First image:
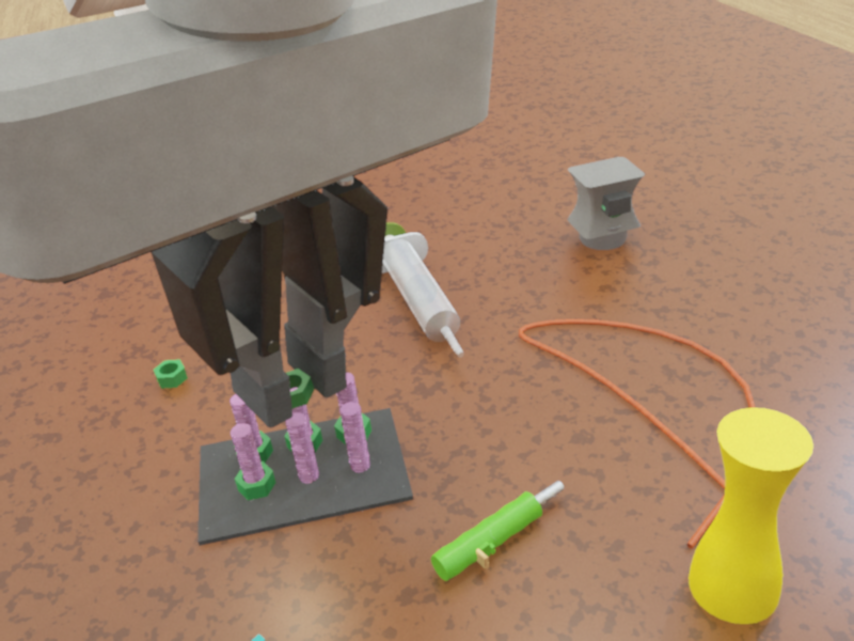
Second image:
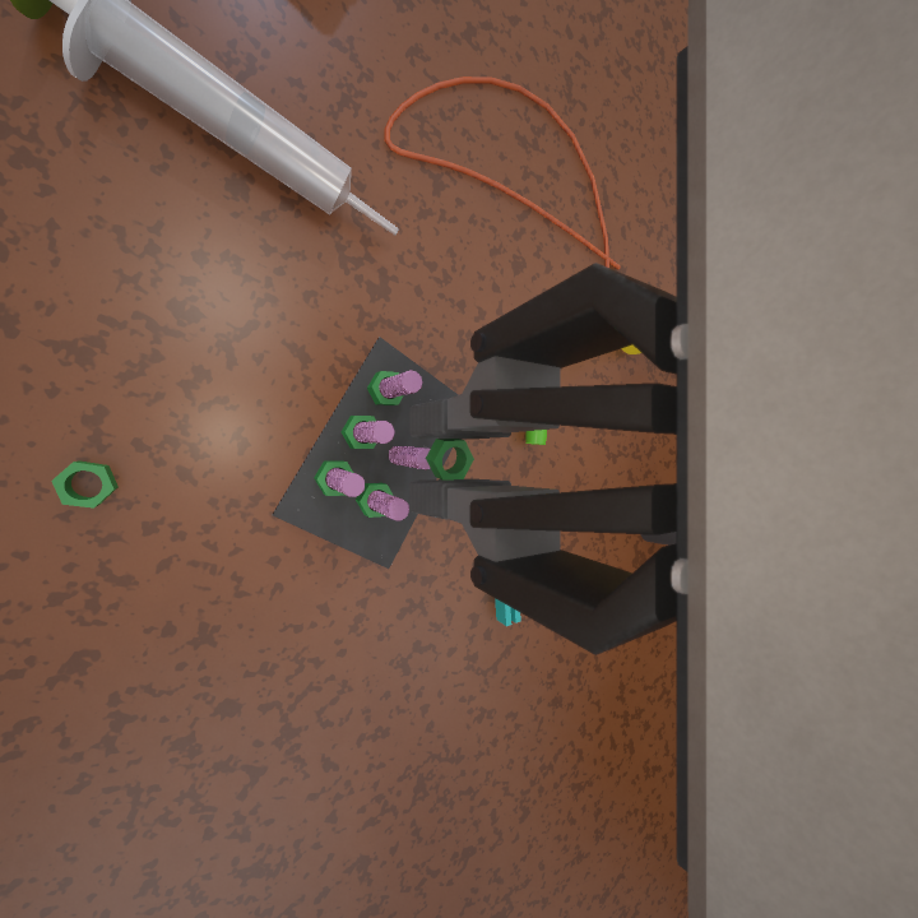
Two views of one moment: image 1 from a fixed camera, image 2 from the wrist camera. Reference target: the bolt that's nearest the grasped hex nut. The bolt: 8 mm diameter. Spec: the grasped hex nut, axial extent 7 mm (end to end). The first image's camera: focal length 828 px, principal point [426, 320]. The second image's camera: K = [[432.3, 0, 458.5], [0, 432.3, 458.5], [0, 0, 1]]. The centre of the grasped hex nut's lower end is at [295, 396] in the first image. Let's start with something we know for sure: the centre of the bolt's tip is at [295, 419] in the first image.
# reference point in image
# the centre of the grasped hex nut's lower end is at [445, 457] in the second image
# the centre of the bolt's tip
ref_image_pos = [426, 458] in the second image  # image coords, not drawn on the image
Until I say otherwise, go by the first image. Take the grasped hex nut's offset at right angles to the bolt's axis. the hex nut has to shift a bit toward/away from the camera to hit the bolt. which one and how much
away, 0.8 mm
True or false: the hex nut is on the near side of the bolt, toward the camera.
True
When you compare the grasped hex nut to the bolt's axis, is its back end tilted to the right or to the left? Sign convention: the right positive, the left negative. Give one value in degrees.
-6
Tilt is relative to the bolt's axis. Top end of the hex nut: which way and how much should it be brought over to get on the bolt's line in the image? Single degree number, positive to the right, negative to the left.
6°
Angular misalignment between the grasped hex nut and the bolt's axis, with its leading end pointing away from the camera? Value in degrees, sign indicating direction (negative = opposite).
3
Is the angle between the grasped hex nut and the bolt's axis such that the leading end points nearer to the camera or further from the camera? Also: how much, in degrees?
3° further
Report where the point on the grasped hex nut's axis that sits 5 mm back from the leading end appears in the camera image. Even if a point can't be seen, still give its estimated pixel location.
[291, 386]
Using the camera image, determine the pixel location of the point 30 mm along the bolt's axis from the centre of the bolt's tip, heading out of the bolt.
[281, 356]
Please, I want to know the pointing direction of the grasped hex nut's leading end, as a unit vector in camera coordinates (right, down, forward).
[0.17, 0.76, 0.63]
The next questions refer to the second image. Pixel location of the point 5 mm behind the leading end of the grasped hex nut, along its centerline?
[451, 459]
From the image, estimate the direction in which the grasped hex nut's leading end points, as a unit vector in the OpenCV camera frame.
[-0.47, -0.17, 0.87]
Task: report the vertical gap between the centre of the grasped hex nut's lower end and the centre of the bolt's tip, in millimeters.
11.6
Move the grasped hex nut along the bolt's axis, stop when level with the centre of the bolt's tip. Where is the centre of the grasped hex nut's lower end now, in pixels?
[430, 455]
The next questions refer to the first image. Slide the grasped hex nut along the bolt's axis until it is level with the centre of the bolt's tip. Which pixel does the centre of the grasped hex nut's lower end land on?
[300, 419]
